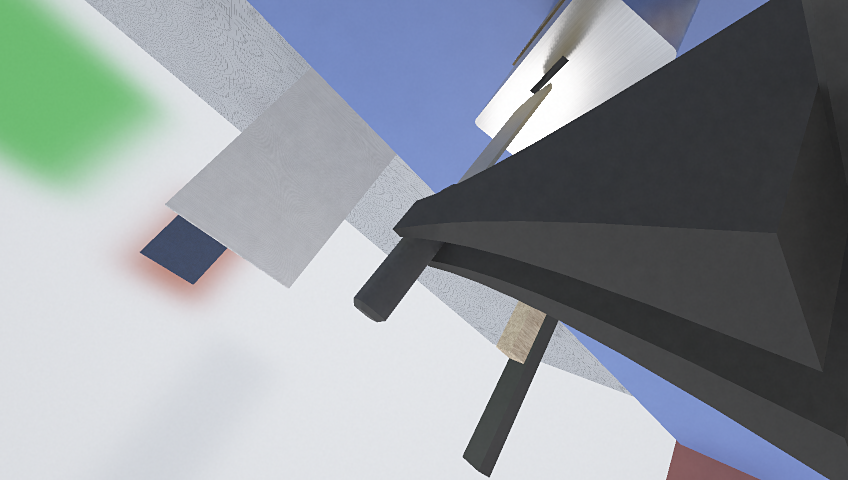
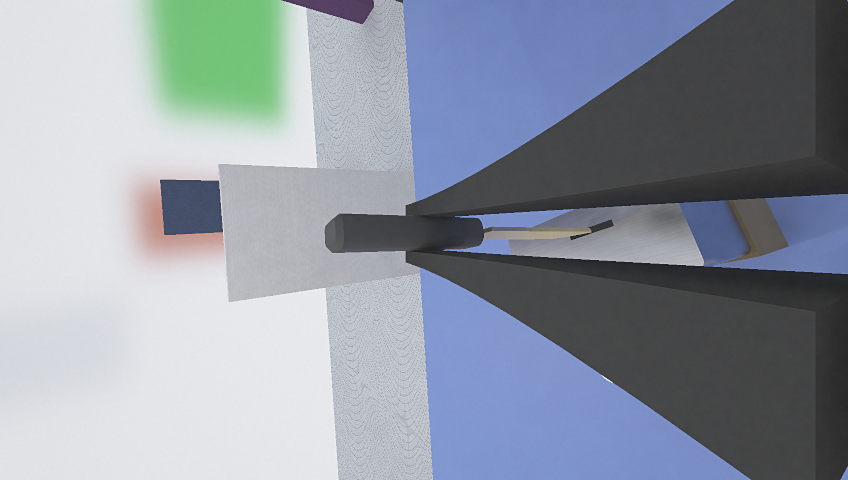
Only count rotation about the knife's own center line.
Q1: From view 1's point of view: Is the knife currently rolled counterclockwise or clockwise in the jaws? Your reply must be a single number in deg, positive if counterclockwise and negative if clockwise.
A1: 10

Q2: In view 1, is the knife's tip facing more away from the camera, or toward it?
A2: Away
